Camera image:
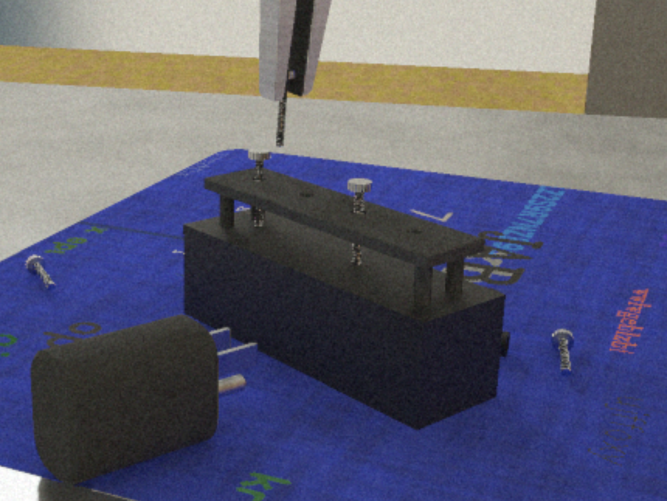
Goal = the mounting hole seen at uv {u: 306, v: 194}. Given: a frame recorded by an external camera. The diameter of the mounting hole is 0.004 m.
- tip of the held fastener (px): [279, 146]
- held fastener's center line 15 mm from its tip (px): [282, 102]
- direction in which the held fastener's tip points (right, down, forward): [-0.06, 0.94, 0.34]
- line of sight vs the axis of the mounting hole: 73.8 degrees
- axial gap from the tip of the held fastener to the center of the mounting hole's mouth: 8.6 mm
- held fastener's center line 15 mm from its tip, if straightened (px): [280, 101]
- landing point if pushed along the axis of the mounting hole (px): [279, 170]
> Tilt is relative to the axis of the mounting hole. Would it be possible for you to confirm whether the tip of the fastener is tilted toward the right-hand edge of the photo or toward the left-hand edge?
It is tilted toward the left-hand edge.
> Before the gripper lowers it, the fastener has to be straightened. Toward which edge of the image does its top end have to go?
Left
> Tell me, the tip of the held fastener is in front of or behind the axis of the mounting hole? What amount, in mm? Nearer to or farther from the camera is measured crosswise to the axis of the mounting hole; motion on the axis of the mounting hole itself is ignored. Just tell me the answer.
behind, 28.2 mm
